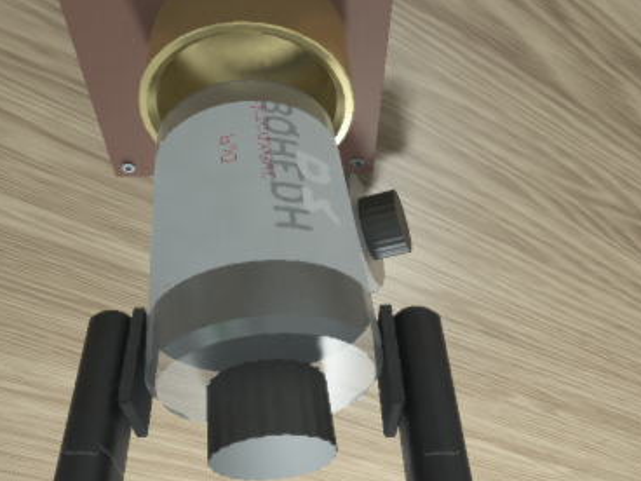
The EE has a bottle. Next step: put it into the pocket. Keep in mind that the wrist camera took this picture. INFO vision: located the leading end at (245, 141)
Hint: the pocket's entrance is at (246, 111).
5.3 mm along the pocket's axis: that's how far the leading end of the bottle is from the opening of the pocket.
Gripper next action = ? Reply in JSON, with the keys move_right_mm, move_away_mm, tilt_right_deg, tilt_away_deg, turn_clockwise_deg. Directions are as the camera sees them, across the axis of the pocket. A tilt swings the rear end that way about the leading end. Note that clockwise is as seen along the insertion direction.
{"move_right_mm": -0.2, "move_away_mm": -4.8, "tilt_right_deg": -6, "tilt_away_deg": 1, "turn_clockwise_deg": 0}

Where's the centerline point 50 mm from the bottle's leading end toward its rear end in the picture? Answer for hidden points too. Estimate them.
(262, 333)

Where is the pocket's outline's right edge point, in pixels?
(336, 116)

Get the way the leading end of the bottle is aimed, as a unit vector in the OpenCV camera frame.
[-0.07, -0.71, 0.70]

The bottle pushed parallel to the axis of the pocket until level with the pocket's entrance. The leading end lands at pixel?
(246, 126)

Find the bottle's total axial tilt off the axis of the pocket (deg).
5.5 degrees
